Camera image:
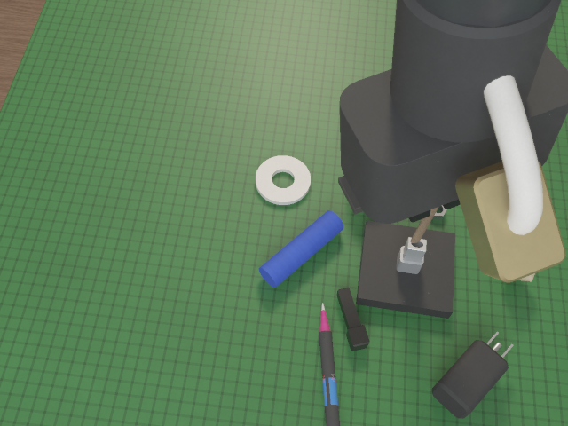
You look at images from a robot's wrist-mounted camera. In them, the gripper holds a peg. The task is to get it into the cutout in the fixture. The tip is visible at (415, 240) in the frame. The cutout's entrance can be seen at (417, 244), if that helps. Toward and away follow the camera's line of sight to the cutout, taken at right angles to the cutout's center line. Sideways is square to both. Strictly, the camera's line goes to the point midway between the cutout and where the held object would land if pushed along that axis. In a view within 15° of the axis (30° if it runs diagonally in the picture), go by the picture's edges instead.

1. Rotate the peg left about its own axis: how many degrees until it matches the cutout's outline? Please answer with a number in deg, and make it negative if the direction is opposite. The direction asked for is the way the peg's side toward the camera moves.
30
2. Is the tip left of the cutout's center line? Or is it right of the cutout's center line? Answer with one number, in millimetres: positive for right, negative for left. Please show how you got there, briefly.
Tip at (415, 240), cutout at (417, 244)
Gap along the axis ≈ 6.2 mm
Pushed straight in, it lands at (413, 244)
Its miss has a component of 3.4 px left
Scale that way ≈ 1.42 px/mm
Offset = 3.4 / 1.42 = 2.4 mm
Final answer: -2.4
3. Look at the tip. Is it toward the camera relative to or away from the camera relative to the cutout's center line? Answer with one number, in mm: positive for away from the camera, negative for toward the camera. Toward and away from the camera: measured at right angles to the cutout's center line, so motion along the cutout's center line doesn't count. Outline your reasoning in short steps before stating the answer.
Tip at (415, 240), cutout at (417, 244)
Gap along the axis ≈ 6.2 mm
Pushed straight in, it lands at (413, 244)
Its miss has a component of 2.0 px toward the camera
Scale that way ≈ 1.22 px/mm
Offset = 2.0 / 1.22 = 1.6 mm
Final answer: -1.6
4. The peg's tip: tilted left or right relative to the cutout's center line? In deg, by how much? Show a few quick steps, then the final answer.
Tip at (415, 240)
30 mm back along its center line: (426, 220)
If it were straight, that would be at (423, 220)
The difference has a component of 2.1 px right
At about 1.53 px/mm, that's 2.1 / 1.53 = 1.4 mm
Its upper end leans asin(1.4 / 30) = 3° that way, so its tip points left
Final answer: left, 3°
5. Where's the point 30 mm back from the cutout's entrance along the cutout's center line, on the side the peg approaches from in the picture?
(426, 224)
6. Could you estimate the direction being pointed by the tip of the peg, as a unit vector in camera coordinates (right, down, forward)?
[-0.07, 0.49, 0.87]
